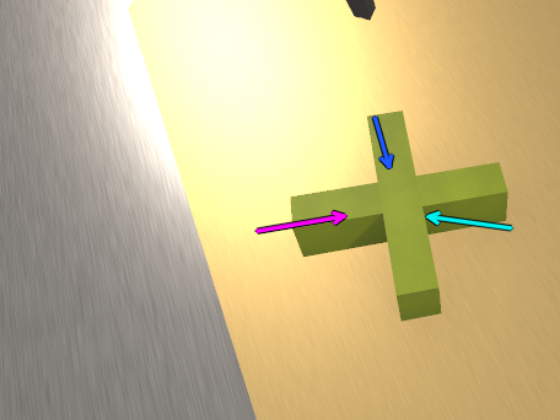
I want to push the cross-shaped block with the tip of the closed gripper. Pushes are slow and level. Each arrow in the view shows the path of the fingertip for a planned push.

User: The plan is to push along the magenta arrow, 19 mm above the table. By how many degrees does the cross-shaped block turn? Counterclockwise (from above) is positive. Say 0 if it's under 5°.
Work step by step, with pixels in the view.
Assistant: The push goes from (257, 230) to (343, 216).
In the view, it goes mostly right.
The center of mass is at (402, 209).
The push's line passes through the center of mass.
Pushing right, through the center of mass, slides it with almost no turn.
Answer: 0
